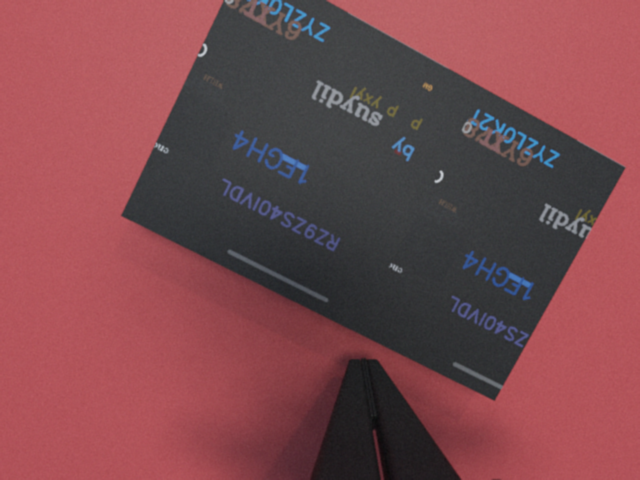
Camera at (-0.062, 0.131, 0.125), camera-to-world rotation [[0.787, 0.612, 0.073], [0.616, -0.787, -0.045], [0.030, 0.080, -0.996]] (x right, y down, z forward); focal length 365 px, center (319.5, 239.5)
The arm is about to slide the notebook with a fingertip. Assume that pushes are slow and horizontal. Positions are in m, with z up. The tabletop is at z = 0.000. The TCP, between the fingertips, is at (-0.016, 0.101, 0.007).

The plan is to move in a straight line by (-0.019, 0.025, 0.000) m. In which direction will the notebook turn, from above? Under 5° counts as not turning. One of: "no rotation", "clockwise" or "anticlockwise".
no rotation

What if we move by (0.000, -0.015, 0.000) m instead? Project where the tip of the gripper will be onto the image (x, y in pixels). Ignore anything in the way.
(335, 398)
